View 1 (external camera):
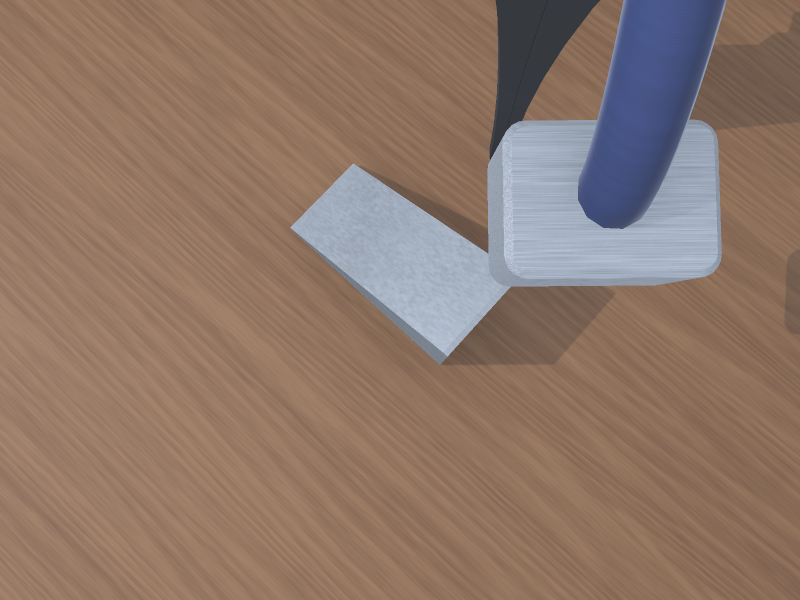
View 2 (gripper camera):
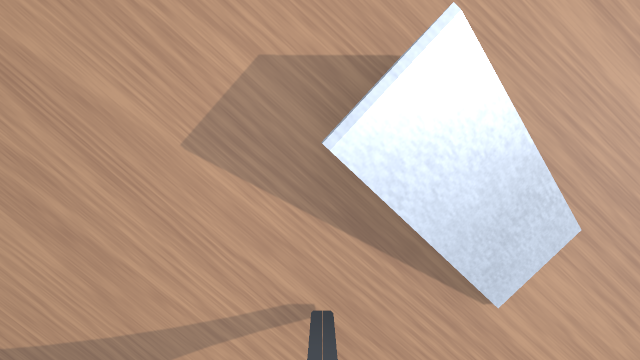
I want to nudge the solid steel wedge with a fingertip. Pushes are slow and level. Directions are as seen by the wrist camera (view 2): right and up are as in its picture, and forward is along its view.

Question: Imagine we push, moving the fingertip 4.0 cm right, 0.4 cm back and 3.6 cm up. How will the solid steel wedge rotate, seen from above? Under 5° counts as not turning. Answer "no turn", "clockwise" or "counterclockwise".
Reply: counterclockwise

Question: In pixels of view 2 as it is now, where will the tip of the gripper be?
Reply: (453, 204)
